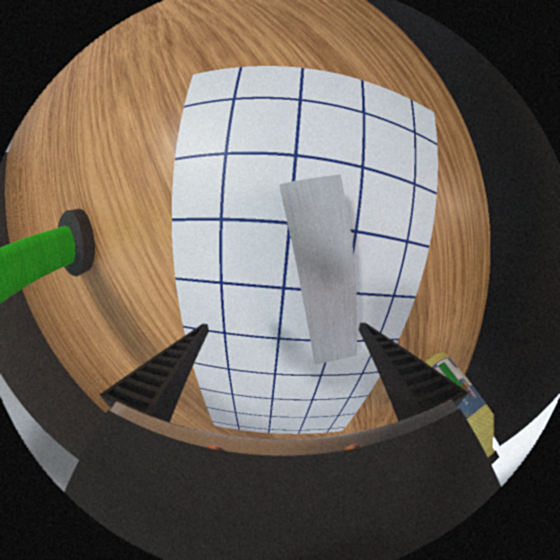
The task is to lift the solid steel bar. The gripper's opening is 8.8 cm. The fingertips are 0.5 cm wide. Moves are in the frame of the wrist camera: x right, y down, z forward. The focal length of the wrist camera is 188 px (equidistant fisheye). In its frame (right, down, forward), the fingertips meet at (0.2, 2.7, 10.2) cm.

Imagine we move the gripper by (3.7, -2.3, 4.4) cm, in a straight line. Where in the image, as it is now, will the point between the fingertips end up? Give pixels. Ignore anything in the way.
(329, 285)

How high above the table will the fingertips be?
1.6 cm

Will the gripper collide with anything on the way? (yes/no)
no
